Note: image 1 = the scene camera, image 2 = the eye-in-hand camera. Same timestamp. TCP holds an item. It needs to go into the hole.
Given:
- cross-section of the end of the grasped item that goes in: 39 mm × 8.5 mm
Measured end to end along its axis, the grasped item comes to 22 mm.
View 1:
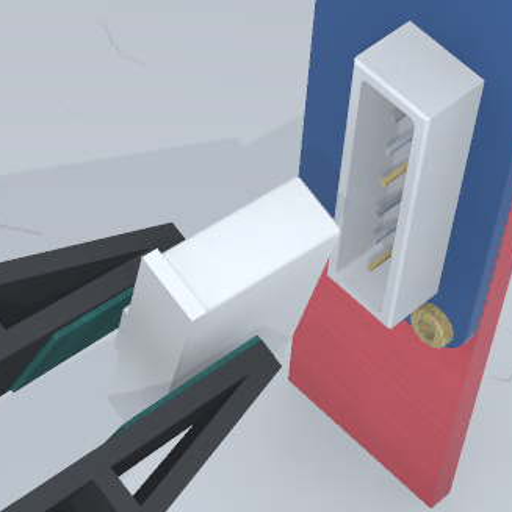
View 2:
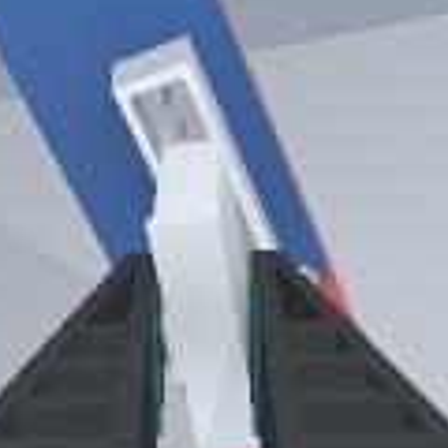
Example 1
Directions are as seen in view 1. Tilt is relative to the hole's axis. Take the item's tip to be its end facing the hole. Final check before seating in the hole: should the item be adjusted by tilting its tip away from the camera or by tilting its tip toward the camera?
It should be adjusted by tilting its tip 2° away from the camera.
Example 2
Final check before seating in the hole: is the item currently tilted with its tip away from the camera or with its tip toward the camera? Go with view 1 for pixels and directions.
It is tilted with its tip 2° toward the camera.
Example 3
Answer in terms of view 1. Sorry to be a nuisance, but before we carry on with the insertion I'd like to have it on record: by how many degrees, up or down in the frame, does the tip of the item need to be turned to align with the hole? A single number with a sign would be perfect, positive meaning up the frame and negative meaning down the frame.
+4°
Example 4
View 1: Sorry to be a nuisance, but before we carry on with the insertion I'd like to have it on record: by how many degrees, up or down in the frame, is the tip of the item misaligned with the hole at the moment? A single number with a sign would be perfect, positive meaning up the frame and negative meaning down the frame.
-4°
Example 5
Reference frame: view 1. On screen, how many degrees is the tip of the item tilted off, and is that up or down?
4°, down
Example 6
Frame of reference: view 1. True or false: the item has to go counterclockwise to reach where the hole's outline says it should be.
True.
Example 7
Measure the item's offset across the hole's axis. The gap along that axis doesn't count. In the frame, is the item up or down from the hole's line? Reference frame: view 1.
It's down from the line in the frame.
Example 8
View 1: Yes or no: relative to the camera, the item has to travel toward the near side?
Yes
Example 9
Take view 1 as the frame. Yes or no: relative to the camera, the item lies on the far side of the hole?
Yes
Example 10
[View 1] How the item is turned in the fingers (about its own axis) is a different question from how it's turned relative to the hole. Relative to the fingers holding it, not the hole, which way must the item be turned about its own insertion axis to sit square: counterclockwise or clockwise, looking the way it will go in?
Clockwise
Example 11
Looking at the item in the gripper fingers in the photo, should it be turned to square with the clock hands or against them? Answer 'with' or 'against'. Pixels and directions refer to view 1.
with
